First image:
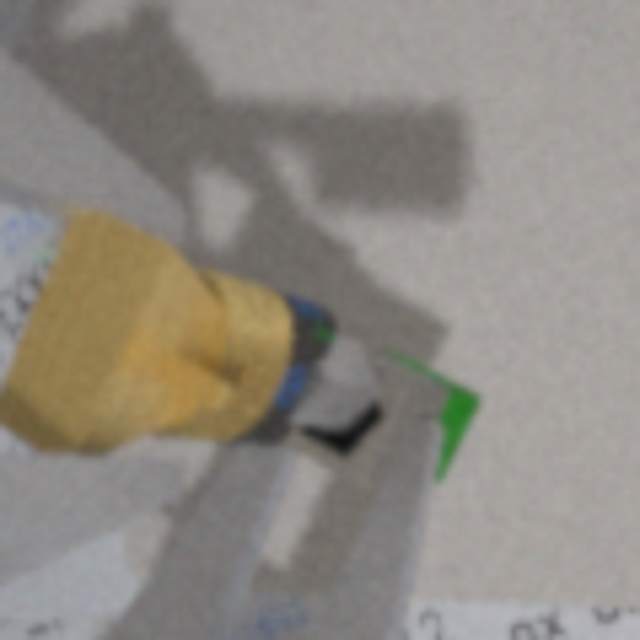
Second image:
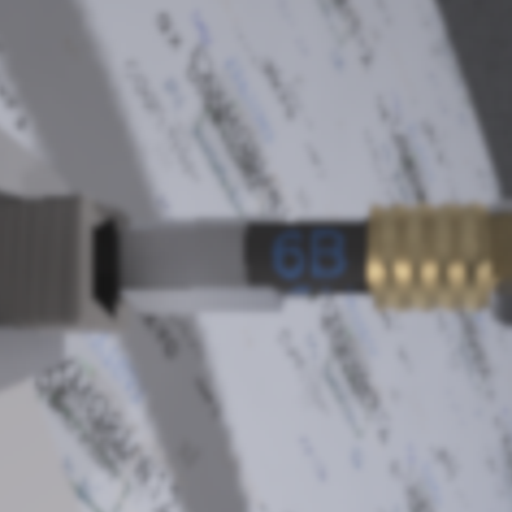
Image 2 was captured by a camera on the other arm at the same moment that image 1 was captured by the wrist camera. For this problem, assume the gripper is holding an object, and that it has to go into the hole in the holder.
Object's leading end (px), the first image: [341, 383]
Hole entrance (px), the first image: [338, 409]
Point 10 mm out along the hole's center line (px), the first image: [316, 405]
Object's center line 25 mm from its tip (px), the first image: [282, 372]
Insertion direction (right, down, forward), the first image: [0.45, 0.01, 0.89]
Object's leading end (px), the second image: [132, 265]
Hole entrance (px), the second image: [108, 266]
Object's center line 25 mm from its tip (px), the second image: [274, 261]
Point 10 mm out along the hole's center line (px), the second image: [164, 264]
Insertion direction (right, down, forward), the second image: [-0.94, 0.00, 0.33]
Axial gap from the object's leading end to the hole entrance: 2.7 mm
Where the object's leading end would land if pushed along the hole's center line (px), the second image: [118, 266]
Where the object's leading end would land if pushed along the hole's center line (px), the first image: [347, 384]
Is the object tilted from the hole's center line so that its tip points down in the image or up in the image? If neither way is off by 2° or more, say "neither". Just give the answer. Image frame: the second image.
neither
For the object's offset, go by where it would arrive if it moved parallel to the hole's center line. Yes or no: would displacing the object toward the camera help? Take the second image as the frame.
Yes
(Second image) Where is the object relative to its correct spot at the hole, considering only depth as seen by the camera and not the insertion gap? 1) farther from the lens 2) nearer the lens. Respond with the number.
1
